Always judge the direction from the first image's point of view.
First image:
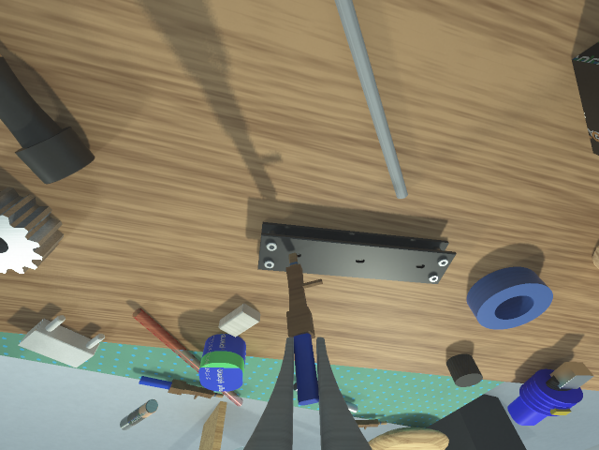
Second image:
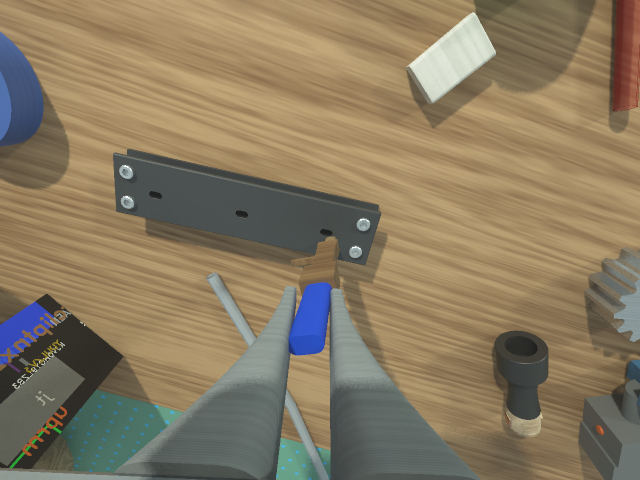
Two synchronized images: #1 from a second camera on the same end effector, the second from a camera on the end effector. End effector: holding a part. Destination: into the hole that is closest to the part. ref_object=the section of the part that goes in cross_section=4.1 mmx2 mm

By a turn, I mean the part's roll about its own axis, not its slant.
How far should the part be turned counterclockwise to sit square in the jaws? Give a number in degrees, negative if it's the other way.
-15.2
